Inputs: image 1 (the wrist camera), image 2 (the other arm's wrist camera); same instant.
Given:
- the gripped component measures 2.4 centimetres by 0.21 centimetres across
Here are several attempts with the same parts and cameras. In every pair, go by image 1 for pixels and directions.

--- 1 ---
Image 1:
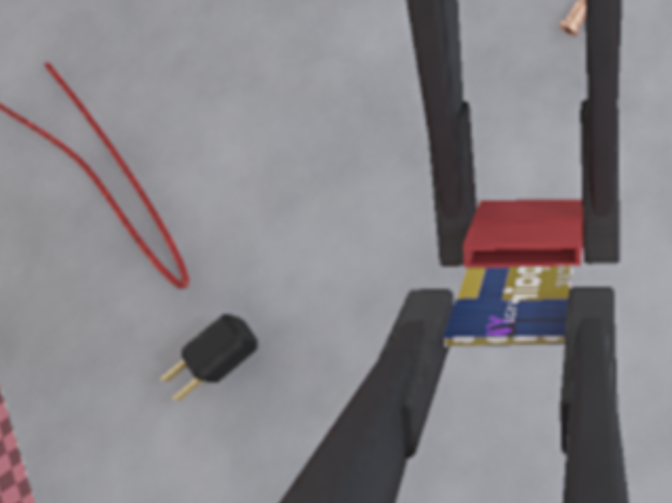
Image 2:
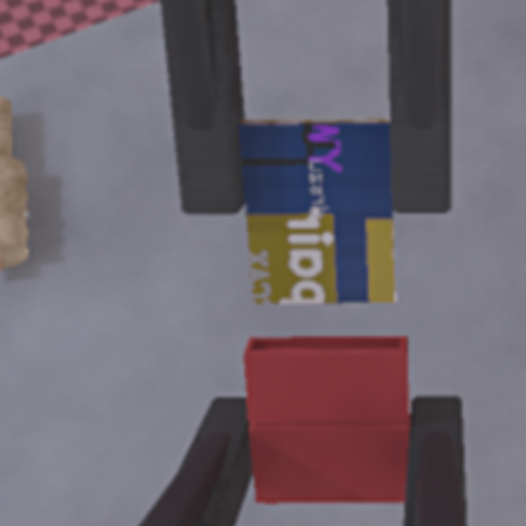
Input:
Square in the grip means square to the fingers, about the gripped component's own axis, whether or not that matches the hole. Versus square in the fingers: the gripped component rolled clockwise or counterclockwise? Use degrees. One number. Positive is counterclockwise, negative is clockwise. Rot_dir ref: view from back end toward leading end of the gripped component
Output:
0

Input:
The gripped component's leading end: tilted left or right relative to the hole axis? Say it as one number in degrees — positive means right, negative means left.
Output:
0

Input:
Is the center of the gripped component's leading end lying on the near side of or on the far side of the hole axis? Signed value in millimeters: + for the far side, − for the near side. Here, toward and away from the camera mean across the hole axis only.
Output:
0.0
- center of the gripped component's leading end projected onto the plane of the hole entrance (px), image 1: [522, 256]

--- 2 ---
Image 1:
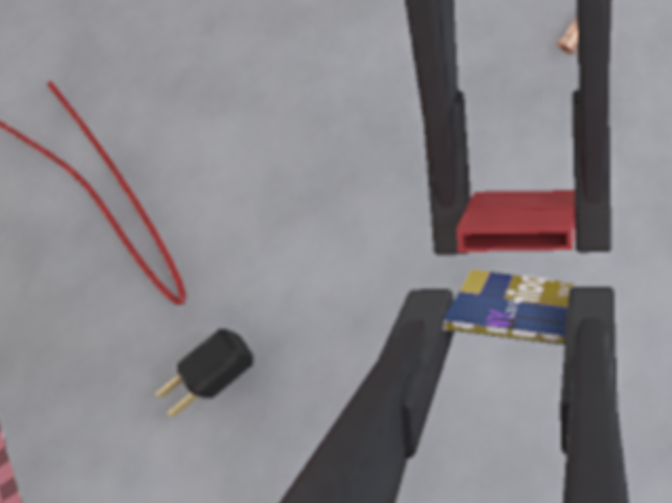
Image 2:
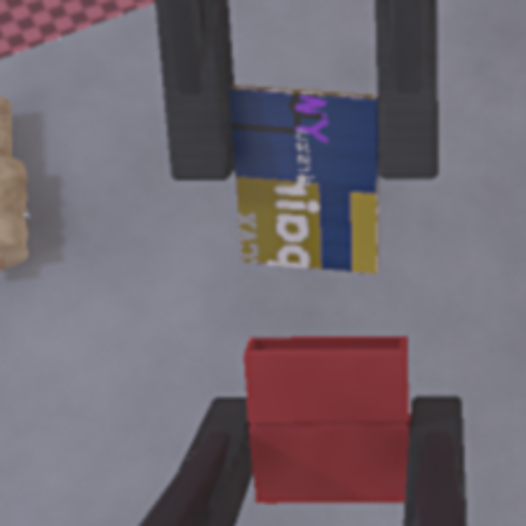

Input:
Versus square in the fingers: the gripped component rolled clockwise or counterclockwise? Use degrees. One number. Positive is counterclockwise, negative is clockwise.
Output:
-8

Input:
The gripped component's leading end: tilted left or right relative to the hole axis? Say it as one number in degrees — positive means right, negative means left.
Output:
3

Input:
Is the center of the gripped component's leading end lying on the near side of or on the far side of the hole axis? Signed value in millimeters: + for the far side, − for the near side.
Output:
4.1
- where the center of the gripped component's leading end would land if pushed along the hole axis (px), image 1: [527, 259]

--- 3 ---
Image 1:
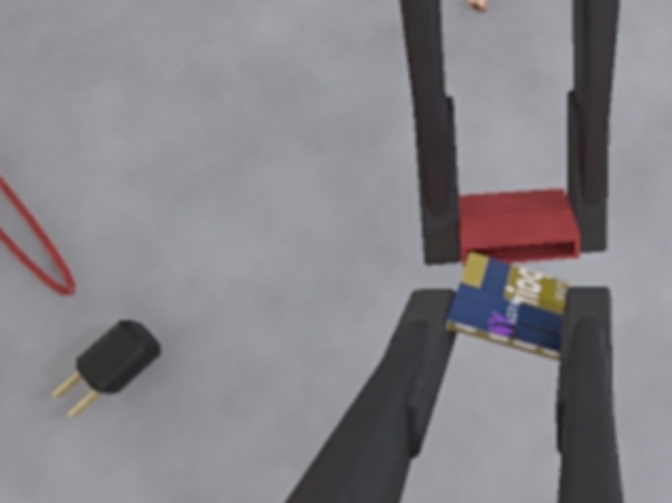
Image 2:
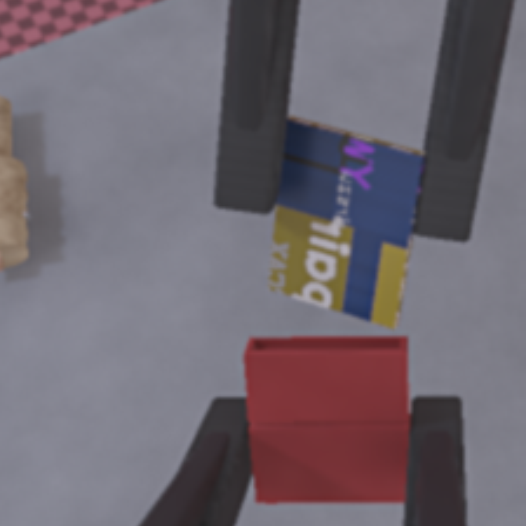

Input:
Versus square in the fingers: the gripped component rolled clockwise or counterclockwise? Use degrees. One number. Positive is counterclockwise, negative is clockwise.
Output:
-19

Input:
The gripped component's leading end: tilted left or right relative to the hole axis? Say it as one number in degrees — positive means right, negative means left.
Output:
9

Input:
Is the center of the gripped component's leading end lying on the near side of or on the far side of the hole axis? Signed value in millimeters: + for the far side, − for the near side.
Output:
1.6
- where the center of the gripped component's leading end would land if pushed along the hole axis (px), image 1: [517, 259]
